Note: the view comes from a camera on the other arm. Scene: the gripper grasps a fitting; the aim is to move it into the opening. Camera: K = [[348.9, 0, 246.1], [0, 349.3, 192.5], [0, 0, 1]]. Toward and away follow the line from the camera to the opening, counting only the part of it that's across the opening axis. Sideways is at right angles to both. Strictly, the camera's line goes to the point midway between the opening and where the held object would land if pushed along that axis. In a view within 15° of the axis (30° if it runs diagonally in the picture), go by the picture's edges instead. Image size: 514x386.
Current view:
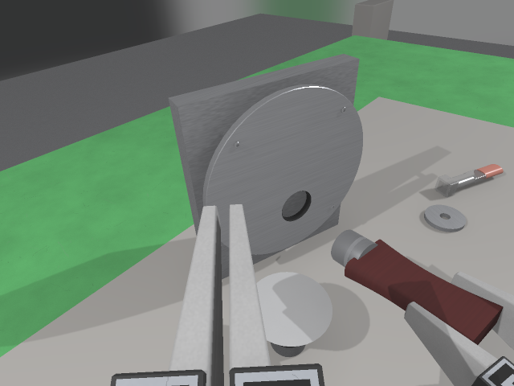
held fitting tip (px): (342, 244)
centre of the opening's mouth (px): (296, 206)
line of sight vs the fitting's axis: 61 degrees
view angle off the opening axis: 52 degrees
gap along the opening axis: 53.9 mm
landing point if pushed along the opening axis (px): (296, 203)
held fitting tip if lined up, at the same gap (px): (342, 247)
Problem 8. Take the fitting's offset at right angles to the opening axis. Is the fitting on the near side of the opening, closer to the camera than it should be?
Yes
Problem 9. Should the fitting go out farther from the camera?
Yes
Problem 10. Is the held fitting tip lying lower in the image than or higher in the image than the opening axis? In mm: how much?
1.4 mm higher
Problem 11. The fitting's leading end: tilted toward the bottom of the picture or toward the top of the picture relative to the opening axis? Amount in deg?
9 degrees down
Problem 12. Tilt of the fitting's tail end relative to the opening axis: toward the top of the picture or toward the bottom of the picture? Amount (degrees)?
9 degrees up
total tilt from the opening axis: 9 degrees
